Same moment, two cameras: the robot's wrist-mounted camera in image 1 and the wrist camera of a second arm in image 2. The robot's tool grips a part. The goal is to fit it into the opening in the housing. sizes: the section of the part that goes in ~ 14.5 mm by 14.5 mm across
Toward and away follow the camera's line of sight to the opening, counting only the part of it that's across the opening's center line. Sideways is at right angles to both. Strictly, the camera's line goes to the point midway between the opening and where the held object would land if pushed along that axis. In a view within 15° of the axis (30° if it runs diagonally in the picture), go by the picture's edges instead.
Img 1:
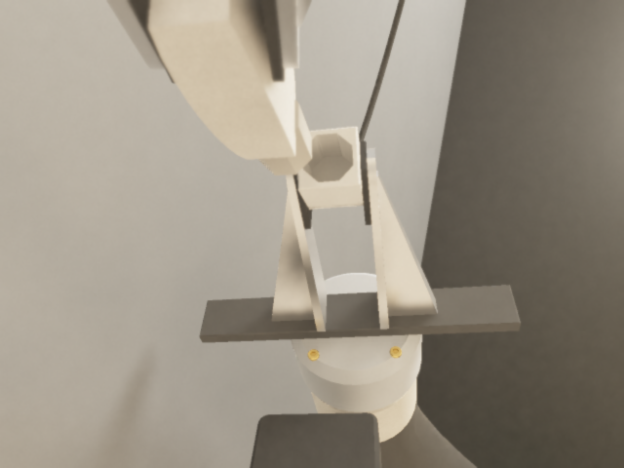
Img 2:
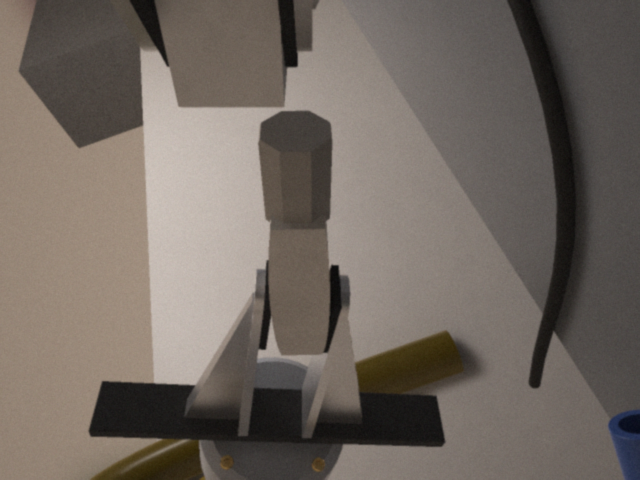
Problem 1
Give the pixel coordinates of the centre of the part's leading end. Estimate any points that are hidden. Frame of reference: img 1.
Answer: (286, 151)

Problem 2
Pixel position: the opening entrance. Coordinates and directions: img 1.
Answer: (327, 157)

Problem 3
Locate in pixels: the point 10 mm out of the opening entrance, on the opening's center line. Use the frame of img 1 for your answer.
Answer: (323, 144)

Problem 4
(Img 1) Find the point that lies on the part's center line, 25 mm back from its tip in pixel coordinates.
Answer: (265, 110)

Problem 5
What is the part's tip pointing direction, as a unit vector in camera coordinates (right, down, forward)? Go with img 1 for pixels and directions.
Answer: [0.15, 0.21, 0.97]

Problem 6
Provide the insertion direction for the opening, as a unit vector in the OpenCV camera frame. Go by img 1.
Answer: [0.15, 0.21, 0.97]

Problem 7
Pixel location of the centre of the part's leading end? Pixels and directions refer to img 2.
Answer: (295, 130)

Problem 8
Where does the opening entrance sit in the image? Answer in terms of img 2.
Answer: (237, 81)

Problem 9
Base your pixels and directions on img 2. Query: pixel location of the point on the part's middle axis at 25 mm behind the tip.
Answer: (298, 219)

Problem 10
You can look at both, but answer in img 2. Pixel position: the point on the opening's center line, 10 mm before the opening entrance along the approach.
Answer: (242, 126)

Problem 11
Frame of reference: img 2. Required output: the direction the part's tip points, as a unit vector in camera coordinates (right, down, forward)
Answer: [0.00, -0.68, -0.74]

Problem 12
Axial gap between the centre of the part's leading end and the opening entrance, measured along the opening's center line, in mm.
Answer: 10 mm

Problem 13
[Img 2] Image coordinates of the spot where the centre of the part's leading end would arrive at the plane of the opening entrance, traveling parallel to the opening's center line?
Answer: (293, 84)

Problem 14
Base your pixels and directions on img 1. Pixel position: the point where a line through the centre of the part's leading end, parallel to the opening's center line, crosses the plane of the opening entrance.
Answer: (292, 163)

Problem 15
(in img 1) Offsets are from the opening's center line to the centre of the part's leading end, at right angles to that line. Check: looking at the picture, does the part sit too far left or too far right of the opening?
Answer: Too far left

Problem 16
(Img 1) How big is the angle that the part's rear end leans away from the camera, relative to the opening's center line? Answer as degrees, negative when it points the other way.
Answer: 0
